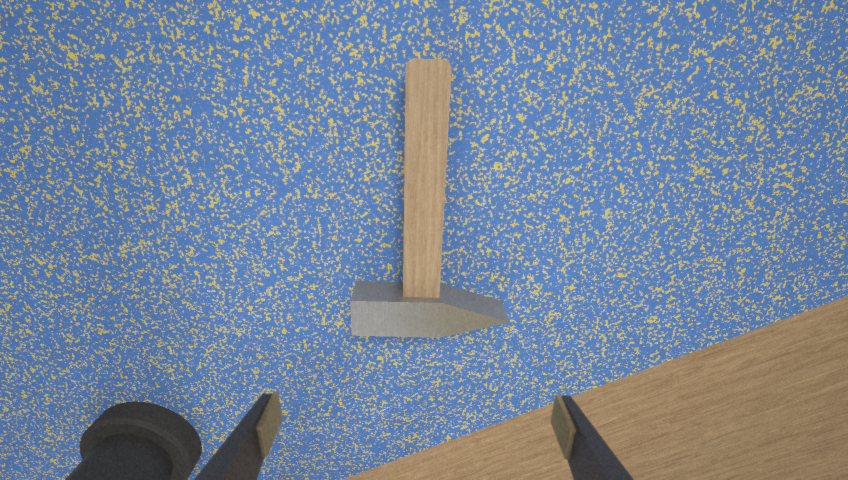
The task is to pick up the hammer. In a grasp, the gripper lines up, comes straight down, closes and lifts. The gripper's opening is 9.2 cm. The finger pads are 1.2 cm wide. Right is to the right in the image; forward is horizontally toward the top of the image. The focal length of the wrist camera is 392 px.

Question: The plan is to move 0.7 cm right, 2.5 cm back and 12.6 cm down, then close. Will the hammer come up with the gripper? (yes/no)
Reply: no
